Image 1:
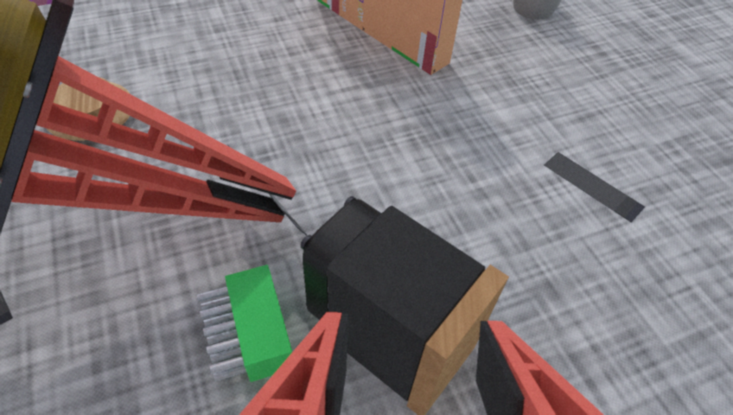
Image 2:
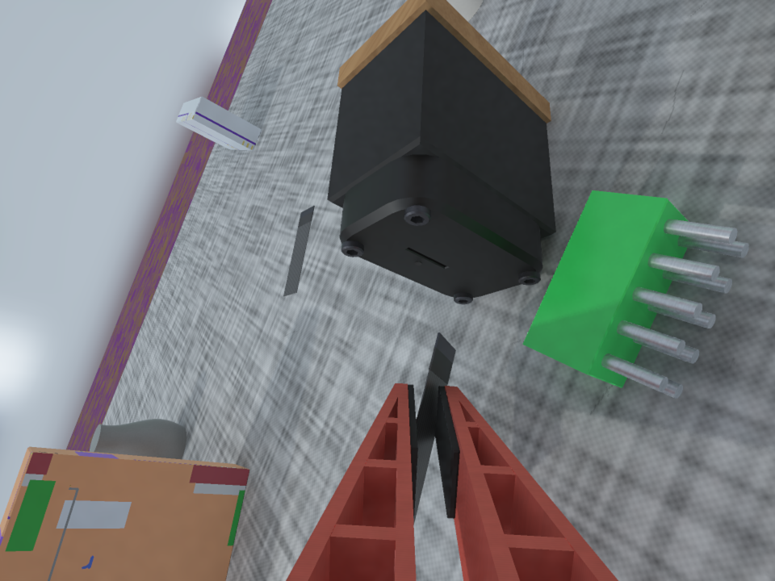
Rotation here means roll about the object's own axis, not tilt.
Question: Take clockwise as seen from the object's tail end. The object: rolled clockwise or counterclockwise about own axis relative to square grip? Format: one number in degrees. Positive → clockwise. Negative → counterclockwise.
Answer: -24

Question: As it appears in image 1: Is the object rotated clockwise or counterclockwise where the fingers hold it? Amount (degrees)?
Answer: clockwise, 24°

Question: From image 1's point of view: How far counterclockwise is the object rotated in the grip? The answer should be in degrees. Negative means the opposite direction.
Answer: -24
